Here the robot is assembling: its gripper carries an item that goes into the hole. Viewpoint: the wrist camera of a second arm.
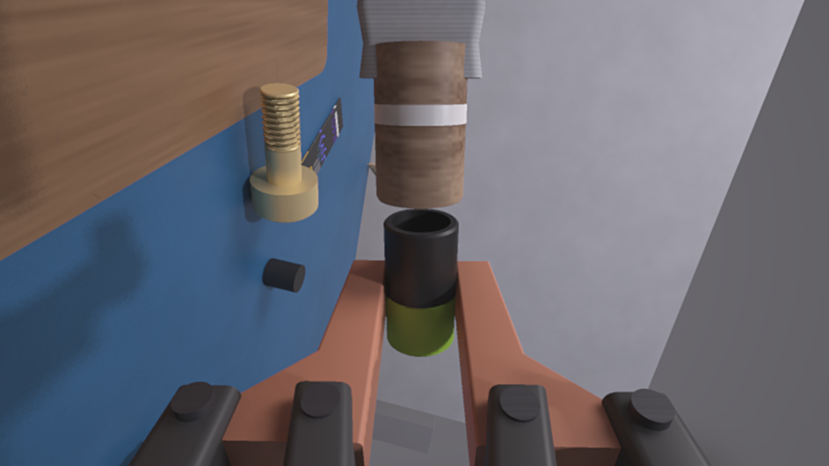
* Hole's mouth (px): (421, 220)
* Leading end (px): (419, 198)
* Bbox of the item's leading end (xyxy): [378, 189, 460, 208]
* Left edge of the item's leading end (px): (378, 197)
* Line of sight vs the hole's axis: 68 deg
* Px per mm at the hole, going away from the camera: 2.2
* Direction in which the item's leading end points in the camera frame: [0.00, 0.95, 0.30]
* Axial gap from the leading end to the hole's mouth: 12 mm
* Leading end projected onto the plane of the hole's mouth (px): (418, 294)
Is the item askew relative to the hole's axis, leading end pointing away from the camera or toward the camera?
Toward
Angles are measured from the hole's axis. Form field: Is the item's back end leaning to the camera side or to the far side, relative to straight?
The back end leans 6° to the far side.
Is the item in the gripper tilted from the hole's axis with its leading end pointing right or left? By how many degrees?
0 deg
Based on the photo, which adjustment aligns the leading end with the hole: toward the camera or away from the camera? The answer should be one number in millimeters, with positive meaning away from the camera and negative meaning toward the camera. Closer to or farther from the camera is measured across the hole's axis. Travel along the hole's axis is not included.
+23
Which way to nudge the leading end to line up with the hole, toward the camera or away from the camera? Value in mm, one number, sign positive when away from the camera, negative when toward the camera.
+23
